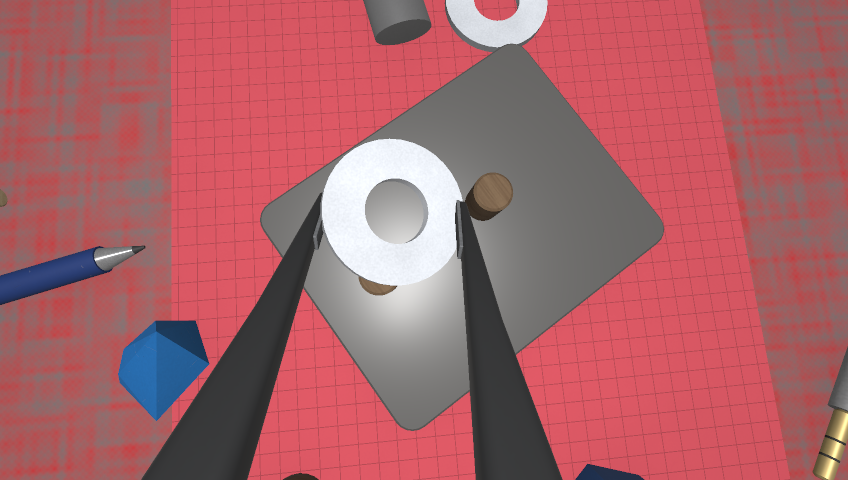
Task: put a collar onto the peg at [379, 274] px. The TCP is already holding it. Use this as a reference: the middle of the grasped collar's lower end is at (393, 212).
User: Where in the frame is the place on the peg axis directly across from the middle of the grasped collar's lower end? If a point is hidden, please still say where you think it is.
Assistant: (377, 273)
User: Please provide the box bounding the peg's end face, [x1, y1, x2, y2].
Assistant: [360, 256, 397, 292]
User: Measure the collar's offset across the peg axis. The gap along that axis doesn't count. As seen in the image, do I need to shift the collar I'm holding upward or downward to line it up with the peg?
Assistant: downward
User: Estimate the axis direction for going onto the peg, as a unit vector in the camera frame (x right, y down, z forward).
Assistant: [-0.04, 0.14, 0.99]
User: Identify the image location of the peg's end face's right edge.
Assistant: (397, 274)
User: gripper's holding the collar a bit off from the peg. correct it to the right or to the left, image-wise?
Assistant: to the left
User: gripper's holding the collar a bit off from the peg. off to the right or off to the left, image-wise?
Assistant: to the right
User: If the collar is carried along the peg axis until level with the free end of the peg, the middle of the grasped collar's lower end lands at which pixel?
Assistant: (394, 218)
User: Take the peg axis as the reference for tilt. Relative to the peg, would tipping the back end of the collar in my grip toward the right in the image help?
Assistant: No
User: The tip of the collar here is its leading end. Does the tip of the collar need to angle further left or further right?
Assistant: Further right
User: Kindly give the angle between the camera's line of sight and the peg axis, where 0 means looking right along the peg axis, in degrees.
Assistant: 3.9
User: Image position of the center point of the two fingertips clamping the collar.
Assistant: (393, 201)
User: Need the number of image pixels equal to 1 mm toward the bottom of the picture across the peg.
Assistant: 2.8
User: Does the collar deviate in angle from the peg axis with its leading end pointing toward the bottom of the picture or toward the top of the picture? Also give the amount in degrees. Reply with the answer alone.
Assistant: 1.3 degrees up
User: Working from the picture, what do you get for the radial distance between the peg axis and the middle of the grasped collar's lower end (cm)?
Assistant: 2.12
